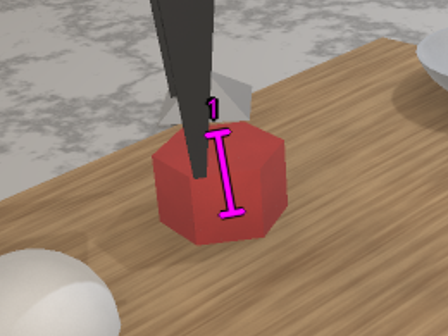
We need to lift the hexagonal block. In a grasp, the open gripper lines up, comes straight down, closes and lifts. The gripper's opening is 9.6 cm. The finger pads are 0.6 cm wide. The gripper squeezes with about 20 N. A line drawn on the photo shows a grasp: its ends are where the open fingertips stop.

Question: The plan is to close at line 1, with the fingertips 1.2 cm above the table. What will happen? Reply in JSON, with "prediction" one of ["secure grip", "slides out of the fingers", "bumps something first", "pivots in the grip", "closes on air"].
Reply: {"prediction": "bumps something first"}
